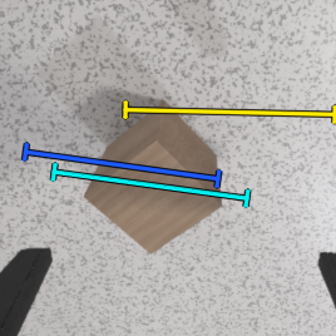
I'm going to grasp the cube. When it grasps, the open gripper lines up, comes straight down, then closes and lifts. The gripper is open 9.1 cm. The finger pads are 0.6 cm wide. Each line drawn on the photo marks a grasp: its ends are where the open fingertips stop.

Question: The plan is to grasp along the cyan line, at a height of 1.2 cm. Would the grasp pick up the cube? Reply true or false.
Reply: false
